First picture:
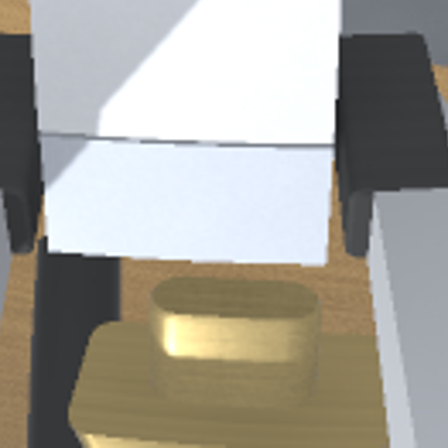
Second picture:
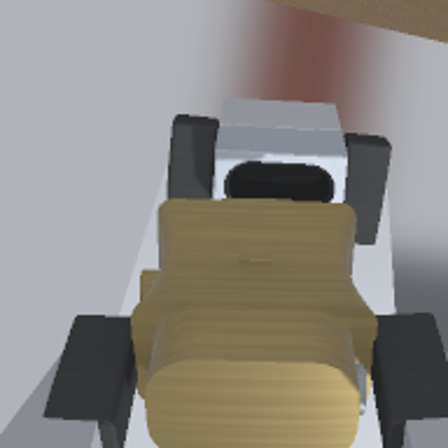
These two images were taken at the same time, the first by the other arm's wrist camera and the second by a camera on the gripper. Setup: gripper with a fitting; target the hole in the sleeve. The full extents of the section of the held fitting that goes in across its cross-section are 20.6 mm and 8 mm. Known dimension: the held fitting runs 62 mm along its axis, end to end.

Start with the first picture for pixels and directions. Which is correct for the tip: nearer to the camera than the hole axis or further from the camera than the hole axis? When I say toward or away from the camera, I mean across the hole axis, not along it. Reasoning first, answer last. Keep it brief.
The first picture: tip at (234, 298), hole at (192, 215)
The second picture: tip at (256, 214), hole at (279, 188)
Let g be the gap along the axis, d the offset away from the first picture's camera, and s the offset to the right in the first picture
s ≈ 4.9 mm
In the first picture it looks 10.3 mm out along the axis: 0.79 g - 0.61 d + 0.01 s = 10.3
In the second picture it looks 5.4 mm out along the axis: 0.43 g - 0.89 d - 0.14 s = 5.4
Solving: g = 12.3 mm, d = -0.9 mm
Final answer: nearer
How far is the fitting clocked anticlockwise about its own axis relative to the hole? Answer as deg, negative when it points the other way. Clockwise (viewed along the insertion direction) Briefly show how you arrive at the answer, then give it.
Across its tip, its midline runs from (153, 292) to (316, 301)
Matched to the hole, that would run from (153, 294) to (316, 300)
So it's rolled about 2° anticlockwise
Final answer: +2
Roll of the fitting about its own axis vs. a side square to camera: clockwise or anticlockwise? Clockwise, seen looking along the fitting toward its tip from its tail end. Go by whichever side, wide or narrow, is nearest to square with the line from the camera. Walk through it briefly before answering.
Across its tip, its midline runs from (153, 292) to (316, 301)
Square to the camera, that would run from (153, 296) to (316, 298)
So it's rolled about 4° anticlockwise
Final answer: anticlockwise
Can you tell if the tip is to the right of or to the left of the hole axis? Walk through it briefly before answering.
Tip at (234, 298), hole at (192, 215)
Gap along the axis ≈ 12.2 mm
Pushed straight in, it lands at (236, 220)
Its miss has a component of 43.6 px to the right
Scale that way ≈ 8.86 px/mm
Offset = 43.6 / 8.86 = 4.9 mm
Final answer: right
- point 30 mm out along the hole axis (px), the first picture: (194, 391)
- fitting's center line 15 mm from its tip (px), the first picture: (233, 385)
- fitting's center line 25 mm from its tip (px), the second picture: (255, 279)
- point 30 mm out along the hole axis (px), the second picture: (281, 254)
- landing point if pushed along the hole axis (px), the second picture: (257, 189)
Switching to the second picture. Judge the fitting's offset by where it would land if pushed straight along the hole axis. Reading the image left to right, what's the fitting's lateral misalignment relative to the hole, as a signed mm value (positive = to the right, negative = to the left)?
-5.0 mm
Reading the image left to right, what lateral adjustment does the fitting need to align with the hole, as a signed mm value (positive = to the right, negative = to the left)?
+5.0 mm
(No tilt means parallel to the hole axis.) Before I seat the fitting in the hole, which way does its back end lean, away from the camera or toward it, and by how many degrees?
Away from the camera, by 2 degrees.
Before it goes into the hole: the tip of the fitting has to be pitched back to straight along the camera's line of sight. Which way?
Away from the lens
